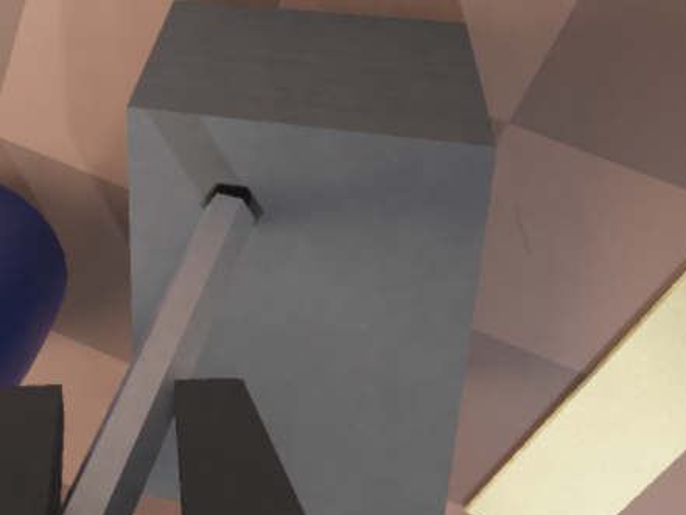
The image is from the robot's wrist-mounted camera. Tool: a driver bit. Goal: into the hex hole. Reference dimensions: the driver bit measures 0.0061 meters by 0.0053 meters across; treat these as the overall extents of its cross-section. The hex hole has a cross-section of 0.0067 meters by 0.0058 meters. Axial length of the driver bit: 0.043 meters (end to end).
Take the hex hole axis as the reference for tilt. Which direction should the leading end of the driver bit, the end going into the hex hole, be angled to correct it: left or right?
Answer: left
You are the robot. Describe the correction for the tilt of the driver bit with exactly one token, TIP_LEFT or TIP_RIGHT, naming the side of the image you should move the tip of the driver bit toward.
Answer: TIP_LEFT
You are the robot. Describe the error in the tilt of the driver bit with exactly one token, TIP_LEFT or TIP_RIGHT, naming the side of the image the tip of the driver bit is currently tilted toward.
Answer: TIP_RIGHT
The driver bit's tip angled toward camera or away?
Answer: toward
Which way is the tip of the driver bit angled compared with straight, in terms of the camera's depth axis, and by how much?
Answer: Toward the camera, 7°
